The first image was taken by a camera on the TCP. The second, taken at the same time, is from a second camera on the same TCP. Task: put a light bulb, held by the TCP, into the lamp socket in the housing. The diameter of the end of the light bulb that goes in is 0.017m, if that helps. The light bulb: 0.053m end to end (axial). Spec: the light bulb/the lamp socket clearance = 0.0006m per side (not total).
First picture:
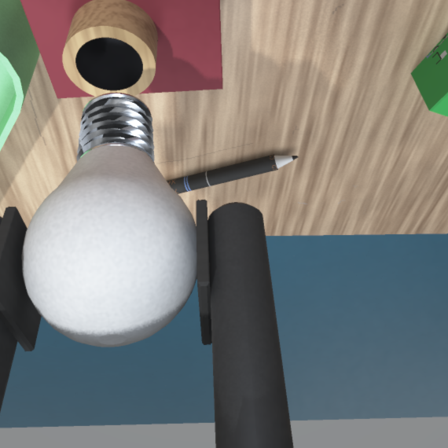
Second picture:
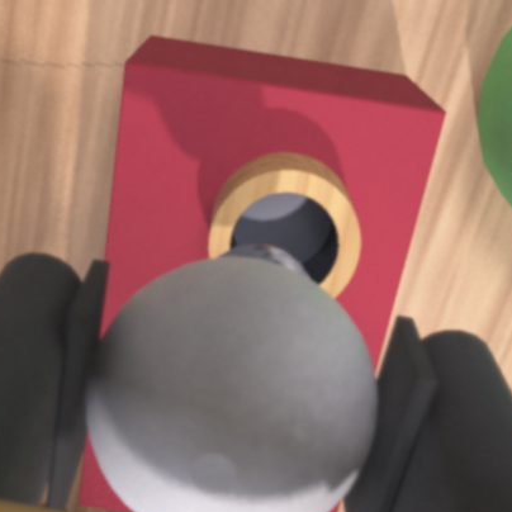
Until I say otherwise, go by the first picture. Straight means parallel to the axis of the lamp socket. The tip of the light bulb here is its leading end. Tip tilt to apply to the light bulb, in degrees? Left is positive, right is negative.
-4.6°

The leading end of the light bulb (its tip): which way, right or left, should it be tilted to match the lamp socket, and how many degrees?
Right, 4.6°

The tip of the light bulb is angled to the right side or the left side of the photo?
It is angled to the left side.

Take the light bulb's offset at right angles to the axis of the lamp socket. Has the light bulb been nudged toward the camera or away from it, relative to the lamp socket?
Toward it

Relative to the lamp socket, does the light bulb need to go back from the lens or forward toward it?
Back from the lens, 3.0 mm.

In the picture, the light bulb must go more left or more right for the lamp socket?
More left
